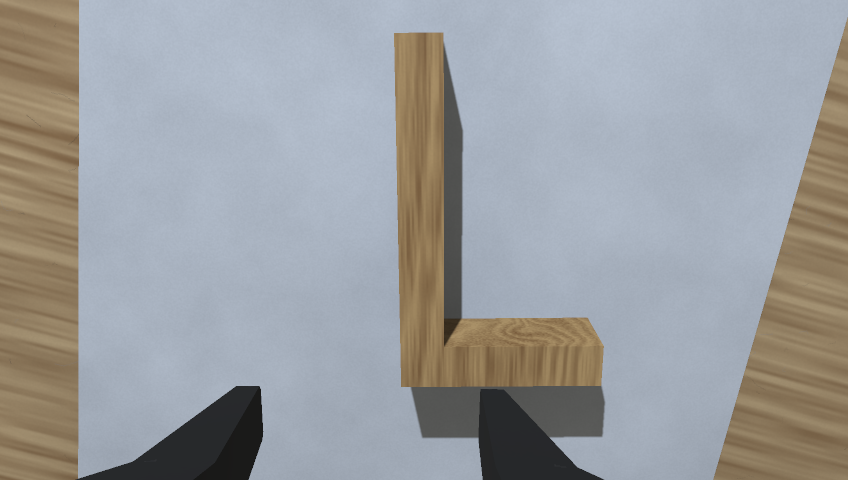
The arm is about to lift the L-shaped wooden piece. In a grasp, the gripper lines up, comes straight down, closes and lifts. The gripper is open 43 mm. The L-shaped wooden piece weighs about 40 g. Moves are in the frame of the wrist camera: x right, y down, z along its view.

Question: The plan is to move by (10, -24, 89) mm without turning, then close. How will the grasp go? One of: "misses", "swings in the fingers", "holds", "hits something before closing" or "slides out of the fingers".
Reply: misses

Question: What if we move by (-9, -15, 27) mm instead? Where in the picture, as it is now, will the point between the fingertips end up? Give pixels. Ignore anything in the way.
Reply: (341, 322)

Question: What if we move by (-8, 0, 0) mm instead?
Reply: (332, 412)

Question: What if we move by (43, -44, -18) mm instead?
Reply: (611, 179)

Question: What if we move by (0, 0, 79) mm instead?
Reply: (389, 350)

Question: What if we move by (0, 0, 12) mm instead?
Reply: (374, 399)

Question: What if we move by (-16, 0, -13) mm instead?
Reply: (274, 429)

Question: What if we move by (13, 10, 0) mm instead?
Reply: (434, 460)
